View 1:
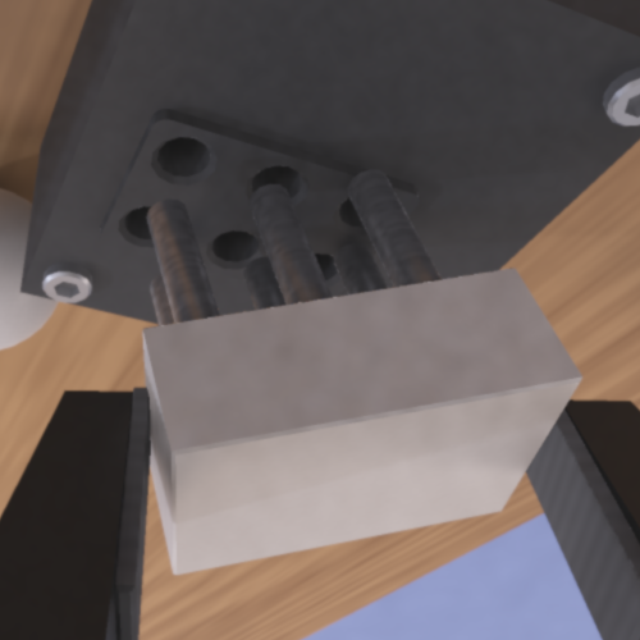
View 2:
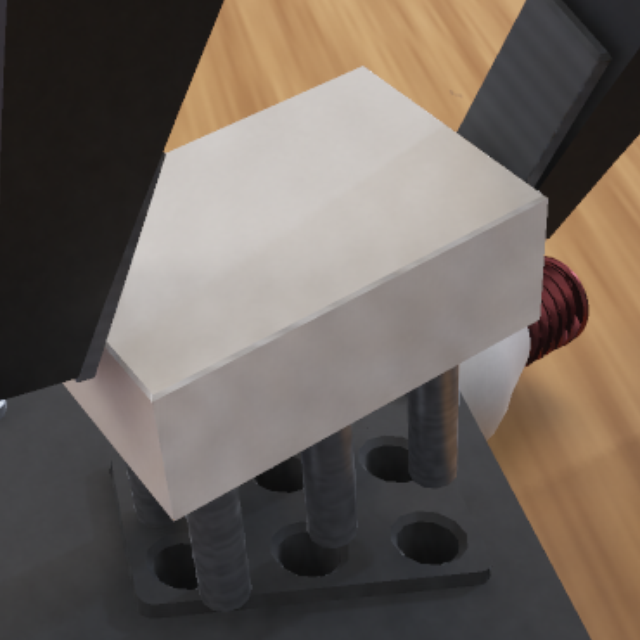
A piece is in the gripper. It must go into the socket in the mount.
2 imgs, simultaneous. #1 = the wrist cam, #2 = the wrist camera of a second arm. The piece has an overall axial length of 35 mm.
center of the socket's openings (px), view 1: (255, 221)
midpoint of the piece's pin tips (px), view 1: (264, 236)
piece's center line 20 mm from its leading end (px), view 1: (314, 366)
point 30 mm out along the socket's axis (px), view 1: (270, 432)
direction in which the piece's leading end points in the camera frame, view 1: [-0.20, -0.76, 0.62]
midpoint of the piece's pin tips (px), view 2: (296, 489)
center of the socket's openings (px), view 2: (295, 506)
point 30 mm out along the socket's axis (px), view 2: (323, 249)
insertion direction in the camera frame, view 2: [-0.07, 0.84, 0.54]
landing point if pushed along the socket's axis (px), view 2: (293, 515)
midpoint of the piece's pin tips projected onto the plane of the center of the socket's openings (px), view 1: (262, 215)

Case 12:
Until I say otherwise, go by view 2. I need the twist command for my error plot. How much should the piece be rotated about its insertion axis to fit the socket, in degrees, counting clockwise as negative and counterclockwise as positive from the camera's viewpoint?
-21°

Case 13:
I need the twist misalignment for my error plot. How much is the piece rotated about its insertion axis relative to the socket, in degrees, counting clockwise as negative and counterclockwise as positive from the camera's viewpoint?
21°

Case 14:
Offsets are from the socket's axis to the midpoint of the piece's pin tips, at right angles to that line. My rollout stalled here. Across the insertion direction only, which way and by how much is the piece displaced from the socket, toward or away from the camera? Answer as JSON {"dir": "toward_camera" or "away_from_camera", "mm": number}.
{"dir": "toward_camera", "mm": 1.3}

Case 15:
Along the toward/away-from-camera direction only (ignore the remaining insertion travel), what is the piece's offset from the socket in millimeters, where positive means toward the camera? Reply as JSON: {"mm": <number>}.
{"mm": 1.3}

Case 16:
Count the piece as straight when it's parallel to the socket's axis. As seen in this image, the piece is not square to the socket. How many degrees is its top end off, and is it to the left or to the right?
8 degrees, to the left

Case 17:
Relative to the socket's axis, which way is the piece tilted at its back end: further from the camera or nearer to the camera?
nearer

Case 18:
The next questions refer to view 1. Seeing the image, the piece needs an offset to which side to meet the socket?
The left
